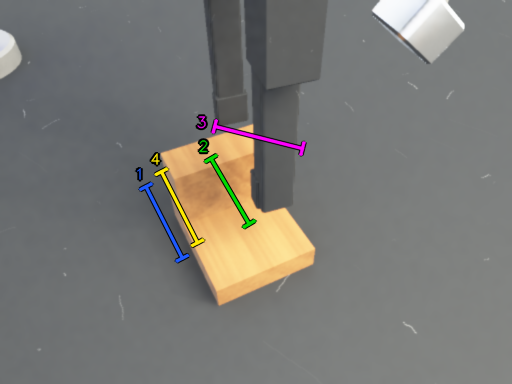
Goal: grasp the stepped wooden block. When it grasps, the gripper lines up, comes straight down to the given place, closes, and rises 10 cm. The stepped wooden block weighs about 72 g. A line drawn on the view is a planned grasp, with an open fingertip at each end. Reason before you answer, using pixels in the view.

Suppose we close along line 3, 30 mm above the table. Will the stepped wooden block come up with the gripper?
Open fingertips: (214, 126) and (302, 148)
Way in: clear.
Between the pads: nothing. They close 6 mm to the side of it.
Answer: No
